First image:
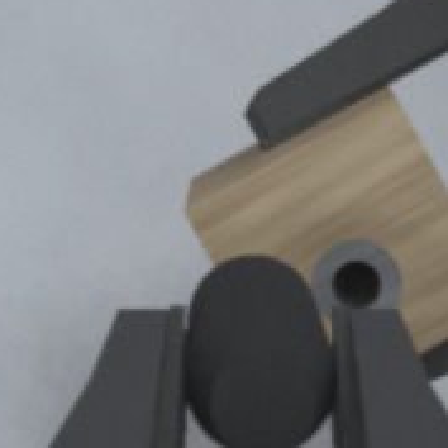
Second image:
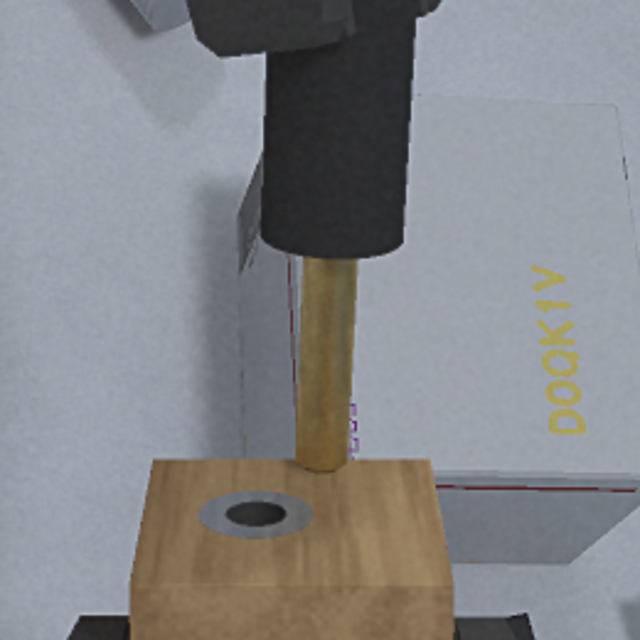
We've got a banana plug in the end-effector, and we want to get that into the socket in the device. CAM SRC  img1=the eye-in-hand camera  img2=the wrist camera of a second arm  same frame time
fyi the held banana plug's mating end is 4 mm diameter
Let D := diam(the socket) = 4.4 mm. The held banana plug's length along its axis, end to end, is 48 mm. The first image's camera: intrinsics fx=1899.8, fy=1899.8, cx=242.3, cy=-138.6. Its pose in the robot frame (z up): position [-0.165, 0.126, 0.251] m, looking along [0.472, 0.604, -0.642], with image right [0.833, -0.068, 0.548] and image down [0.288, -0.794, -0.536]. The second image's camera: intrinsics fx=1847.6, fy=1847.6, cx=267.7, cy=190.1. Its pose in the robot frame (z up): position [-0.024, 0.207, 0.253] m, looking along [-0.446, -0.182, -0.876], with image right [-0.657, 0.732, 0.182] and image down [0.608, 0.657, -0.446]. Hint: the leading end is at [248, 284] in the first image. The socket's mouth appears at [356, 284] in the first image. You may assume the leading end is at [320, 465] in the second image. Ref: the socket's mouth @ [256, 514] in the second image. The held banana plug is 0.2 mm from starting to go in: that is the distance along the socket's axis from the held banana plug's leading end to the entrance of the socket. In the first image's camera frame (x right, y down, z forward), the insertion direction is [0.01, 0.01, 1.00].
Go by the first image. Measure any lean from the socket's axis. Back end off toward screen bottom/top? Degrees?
Toward screen top, 3°

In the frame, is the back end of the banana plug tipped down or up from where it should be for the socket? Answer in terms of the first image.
up

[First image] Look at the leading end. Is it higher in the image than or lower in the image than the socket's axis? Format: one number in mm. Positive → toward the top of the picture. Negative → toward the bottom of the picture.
0.0
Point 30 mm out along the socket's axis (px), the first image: [378, 373]
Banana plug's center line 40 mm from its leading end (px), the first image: [260, 376]
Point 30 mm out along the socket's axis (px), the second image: [254, 94]
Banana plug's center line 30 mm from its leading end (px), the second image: [339, 73]
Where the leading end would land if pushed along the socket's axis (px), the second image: [320, 468]
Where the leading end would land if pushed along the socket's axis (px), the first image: [248, 284]
